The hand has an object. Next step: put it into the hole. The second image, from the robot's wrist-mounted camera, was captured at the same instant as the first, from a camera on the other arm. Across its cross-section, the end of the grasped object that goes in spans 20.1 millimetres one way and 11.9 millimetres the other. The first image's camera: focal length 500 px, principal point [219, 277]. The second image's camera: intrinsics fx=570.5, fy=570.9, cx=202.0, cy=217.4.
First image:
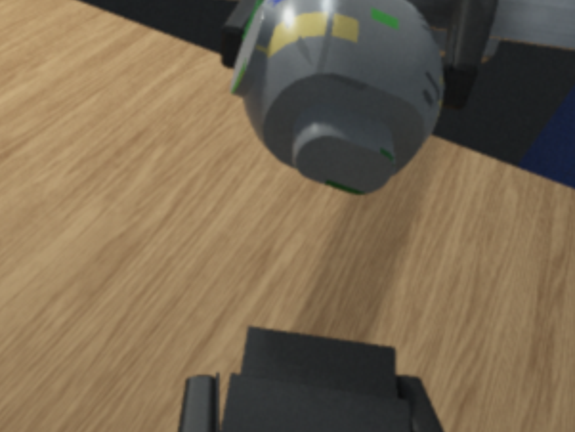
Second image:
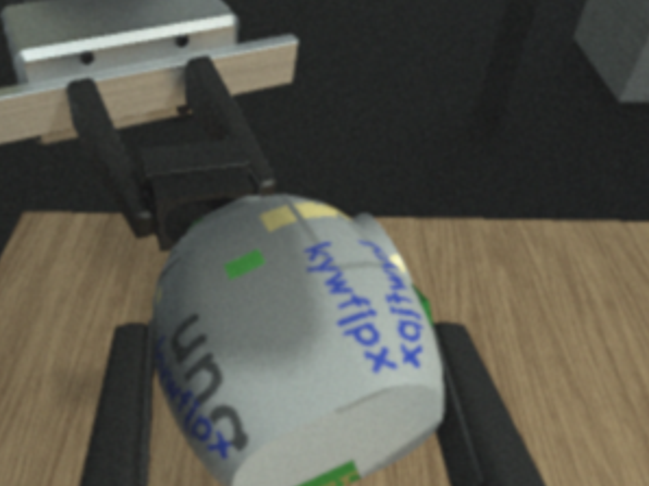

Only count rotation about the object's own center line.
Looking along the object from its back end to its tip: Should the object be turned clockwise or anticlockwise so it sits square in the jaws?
Clockwise
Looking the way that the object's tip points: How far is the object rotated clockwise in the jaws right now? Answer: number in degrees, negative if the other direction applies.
-22
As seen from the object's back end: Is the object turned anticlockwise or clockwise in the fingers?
Anticlockwise
